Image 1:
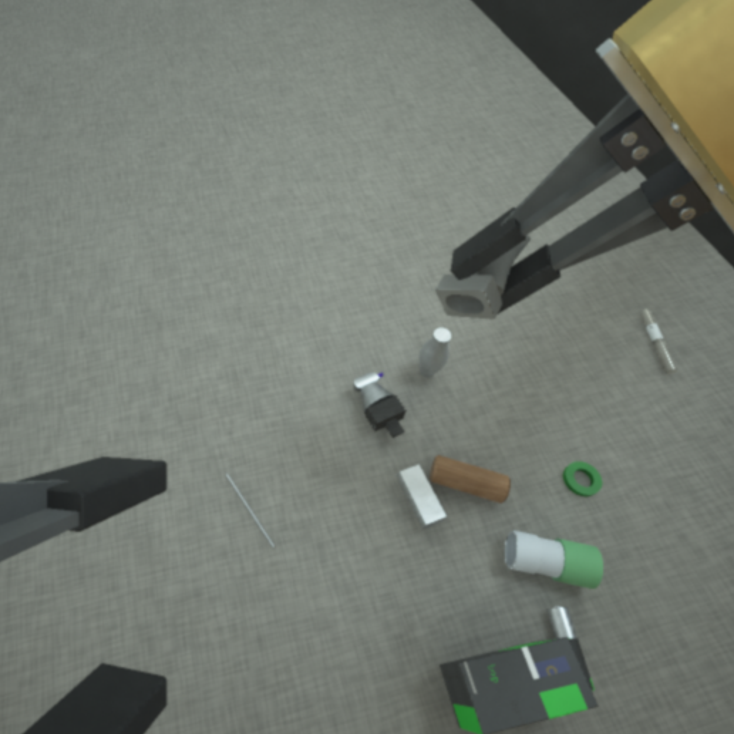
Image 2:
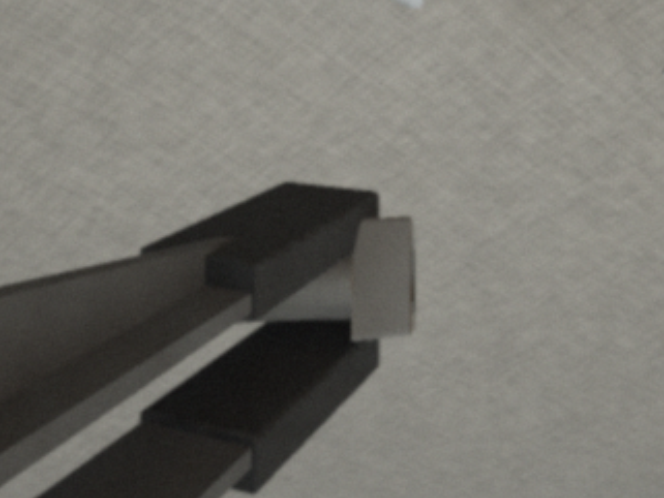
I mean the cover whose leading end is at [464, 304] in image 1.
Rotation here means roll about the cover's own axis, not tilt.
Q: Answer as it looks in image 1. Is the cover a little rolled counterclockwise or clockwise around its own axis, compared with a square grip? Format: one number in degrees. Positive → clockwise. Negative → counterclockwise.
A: 24

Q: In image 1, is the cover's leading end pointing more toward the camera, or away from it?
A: Toward
